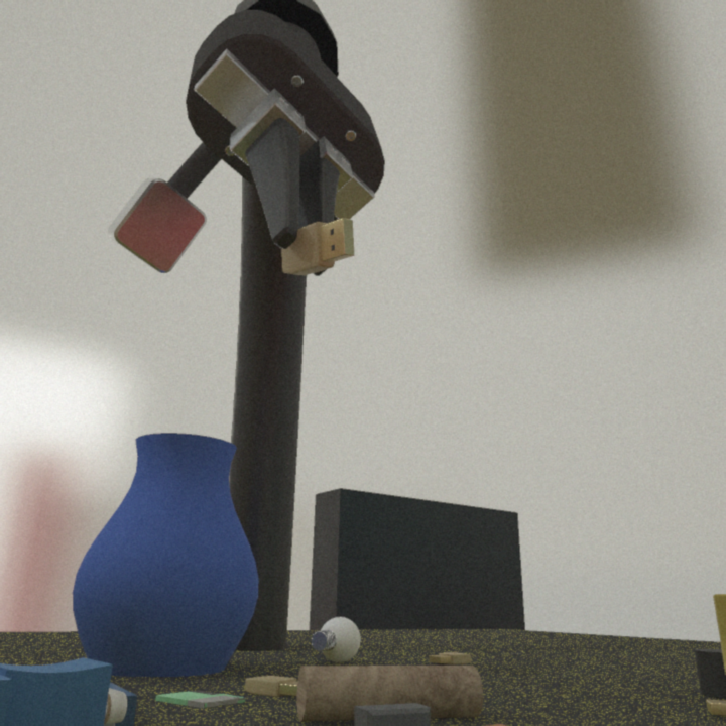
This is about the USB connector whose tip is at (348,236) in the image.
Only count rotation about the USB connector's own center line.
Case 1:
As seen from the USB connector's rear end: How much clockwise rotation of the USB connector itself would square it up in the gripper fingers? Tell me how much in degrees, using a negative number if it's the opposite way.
-30
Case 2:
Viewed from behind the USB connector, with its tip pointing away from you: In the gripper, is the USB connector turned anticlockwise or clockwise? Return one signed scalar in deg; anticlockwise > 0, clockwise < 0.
-30
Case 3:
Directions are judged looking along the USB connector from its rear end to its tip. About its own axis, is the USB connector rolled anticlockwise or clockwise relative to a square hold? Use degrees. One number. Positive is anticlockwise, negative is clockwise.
-30
